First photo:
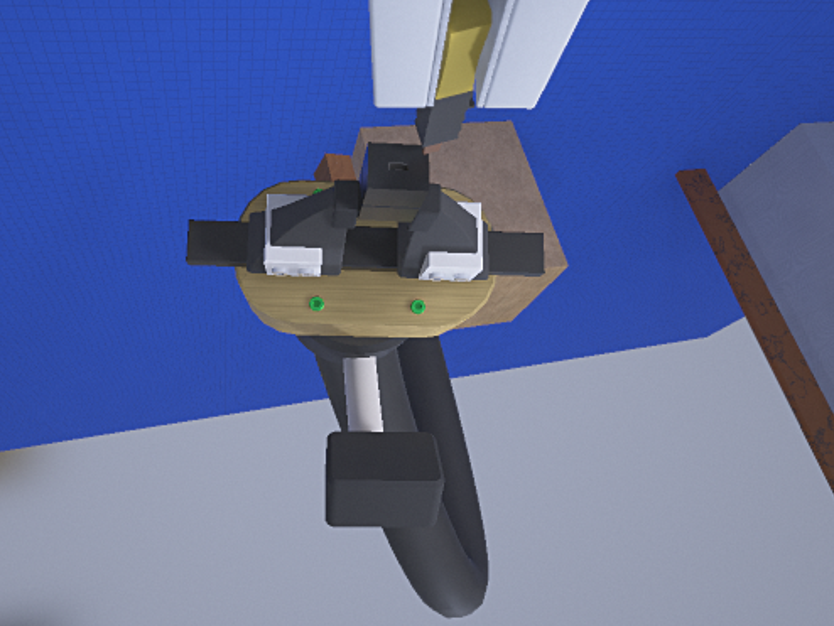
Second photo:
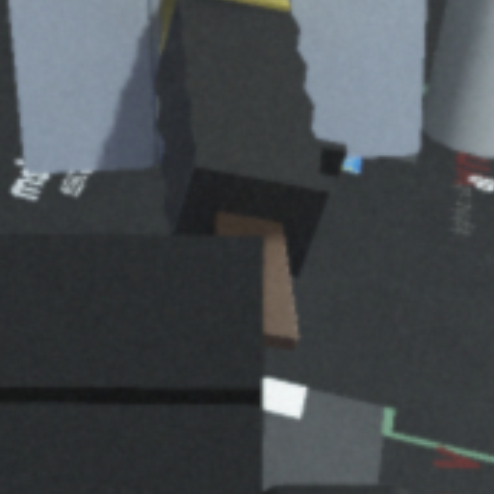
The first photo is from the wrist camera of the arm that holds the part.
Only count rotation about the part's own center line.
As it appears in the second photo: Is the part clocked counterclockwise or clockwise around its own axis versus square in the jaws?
Clockwise

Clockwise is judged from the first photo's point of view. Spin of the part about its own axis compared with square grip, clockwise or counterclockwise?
Counterclockwise

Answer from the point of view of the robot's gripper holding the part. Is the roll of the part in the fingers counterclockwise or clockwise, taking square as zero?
Counterclockwise

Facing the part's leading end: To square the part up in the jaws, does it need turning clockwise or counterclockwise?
Counterclockwise
